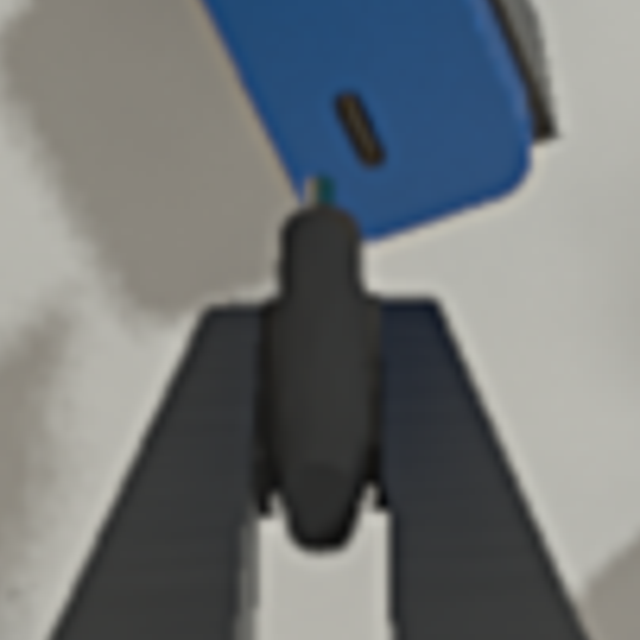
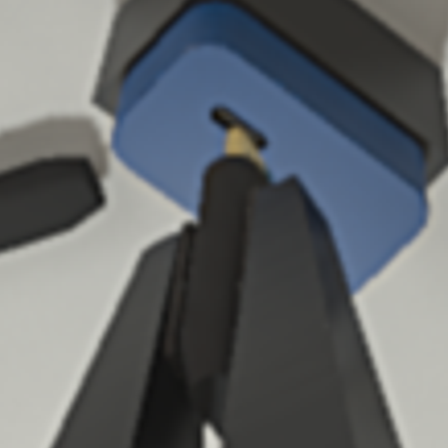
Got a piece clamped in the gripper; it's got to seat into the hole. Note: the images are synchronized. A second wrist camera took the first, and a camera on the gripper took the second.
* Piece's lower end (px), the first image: (323, 215)
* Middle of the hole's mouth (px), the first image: (359, 130)
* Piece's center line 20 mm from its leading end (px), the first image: (321, 353)
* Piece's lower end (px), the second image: (249, 156)
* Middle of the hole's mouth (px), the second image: (238, 128)
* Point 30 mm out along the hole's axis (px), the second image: (222, 295)
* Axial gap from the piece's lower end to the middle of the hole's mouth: 10.6 mm
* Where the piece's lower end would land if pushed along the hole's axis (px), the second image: (253, 105)
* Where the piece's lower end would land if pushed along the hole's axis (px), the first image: (323, 150)
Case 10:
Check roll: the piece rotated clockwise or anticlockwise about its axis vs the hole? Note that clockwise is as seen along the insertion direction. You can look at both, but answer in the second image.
Clockwise
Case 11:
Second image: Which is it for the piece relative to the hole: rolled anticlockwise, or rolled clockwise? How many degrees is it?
19 degrees clockwise
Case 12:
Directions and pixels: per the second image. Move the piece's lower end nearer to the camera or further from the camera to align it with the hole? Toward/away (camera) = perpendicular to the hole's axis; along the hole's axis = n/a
Further
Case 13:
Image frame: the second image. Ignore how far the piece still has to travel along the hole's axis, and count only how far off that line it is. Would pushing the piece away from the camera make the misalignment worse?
No
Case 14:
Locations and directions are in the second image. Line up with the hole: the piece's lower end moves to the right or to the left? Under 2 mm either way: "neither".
neither
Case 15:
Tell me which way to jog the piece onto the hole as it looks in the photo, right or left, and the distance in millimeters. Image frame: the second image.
Left, 1.5 millimeters
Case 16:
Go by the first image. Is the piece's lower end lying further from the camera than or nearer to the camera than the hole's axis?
Further
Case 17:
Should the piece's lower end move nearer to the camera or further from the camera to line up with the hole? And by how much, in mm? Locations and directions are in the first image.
2.1 mm nearer
